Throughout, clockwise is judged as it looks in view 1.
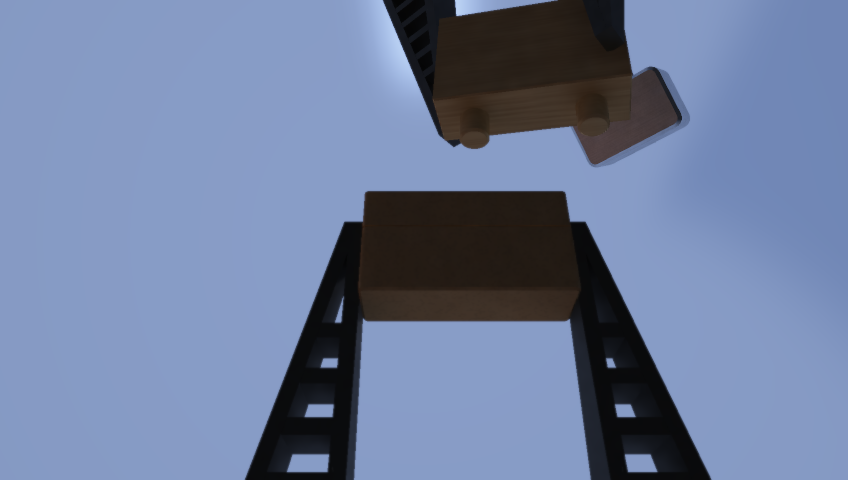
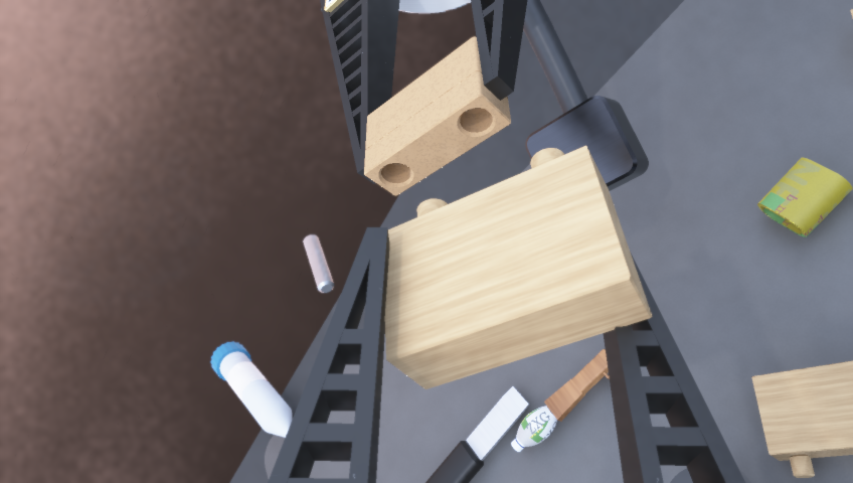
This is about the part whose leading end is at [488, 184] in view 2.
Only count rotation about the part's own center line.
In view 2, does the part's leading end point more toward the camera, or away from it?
Away

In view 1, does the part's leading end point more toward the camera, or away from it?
Toward

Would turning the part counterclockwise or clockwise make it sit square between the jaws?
Counterclockwise
